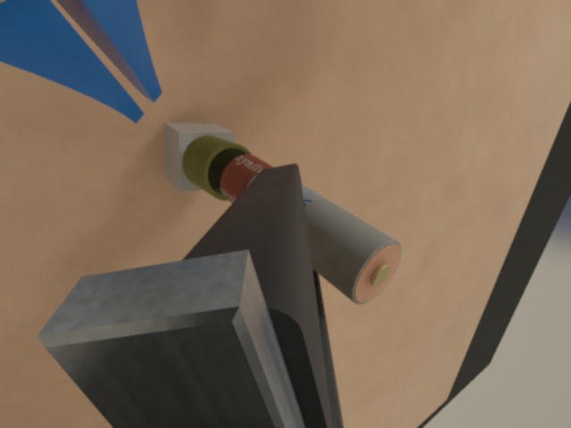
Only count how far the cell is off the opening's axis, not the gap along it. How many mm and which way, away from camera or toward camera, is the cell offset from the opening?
3 mm toward the camera.
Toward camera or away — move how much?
3 mm away from the camera.
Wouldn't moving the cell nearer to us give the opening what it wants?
No
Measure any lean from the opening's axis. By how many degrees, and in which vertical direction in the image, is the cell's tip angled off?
6.3° up
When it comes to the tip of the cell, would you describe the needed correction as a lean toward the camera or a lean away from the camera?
Away
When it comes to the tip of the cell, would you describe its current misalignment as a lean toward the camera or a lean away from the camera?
Toward
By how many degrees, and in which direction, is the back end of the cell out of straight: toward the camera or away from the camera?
7.2°, away from the camera
